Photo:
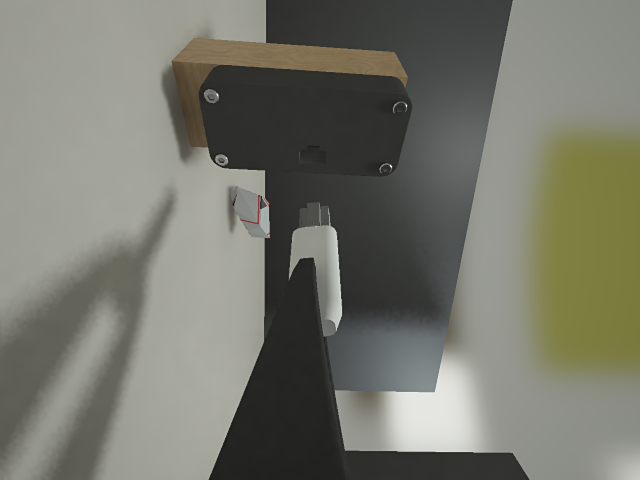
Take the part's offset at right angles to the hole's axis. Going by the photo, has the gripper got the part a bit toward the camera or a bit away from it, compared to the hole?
A bit away from the camera, 10.2 mm.

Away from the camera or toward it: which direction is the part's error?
Away from the camera.

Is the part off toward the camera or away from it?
away

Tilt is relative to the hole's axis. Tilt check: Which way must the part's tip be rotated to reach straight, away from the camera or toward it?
The tip must be rotated 2.7° toward the camera.

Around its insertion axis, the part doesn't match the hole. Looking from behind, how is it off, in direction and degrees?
Counter-clockwise by 10.7°

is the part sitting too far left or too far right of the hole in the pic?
too far right

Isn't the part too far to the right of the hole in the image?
Yes
